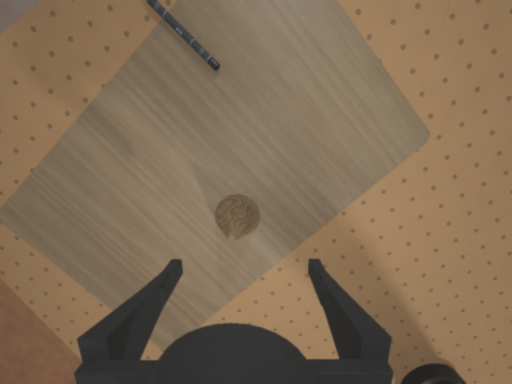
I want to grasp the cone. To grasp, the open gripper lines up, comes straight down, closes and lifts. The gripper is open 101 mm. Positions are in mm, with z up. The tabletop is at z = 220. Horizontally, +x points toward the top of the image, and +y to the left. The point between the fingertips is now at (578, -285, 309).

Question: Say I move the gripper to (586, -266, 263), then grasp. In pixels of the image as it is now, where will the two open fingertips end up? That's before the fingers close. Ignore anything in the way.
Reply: (179, 233) and (279, 232)

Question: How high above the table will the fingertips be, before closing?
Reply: 43 mm

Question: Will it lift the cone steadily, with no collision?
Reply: Yes

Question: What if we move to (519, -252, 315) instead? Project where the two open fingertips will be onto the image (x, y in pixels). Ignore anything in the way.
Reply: (146, 333) and (266, 332)

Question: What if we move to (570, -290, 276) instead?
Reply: (200, 254) and (304, 253)

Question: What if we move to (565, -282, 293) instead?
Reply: (186, 268) and (299, 268)
